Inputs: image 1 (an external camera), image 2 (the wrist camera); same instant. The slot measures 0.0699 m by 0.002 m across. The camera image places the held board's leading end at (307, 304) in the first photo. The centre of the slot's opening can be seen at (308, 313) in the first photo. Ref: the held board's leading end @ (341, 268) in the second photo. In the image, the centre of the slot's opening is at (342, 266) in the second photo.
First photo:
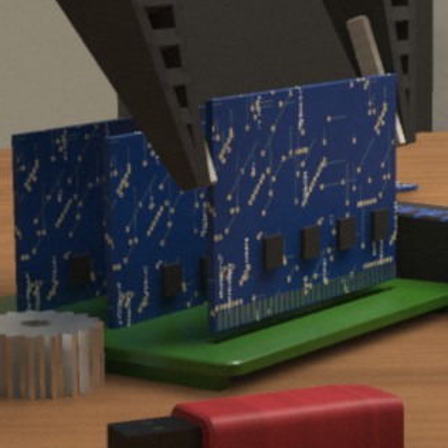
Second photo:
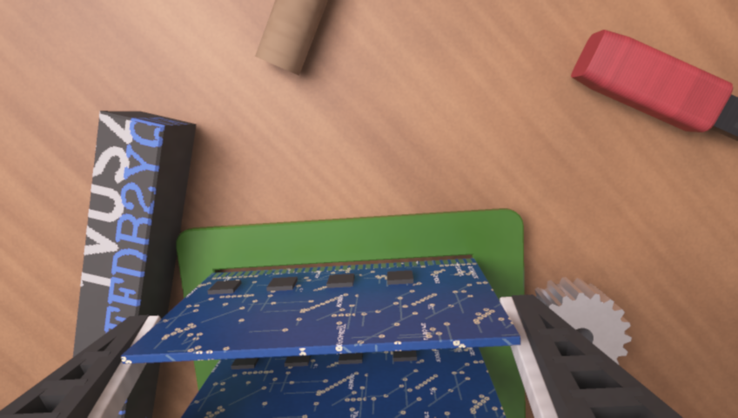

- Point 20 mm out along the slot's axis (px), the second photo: (334, 293)
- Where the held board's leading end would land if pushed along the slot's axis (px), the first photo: (307, 313)
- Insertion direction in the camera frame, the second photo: [0.04, -0.20, 0.98]
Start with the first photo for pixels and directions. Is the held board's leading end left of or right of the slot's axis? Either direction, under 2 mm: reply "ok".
ok
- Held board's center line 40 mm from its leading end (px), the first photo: (307, 110)
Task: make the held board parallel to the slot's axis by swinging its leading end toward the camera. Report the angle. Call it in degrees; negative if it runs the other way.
0
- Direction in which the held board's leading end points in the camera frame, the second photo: [0.04, -0.19, 0.98]
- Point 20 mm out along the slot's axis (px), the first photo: (307, 217)
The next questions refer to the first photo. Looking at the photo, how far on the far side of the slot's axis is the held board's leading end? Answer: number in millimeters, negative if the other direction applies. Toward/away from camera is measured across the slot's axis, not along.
0.0
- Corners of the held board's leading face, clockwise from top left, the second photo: (217, 272), (468, 258), (468, 264), (218, 278)
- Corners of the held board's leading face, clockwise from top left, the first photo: (212, 331), (385, 279), (392, 280), (219, 332)
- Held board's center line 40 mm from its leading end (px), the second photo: (320, 337)
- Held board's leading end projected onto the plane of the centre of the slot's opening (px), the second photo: (342, 266)
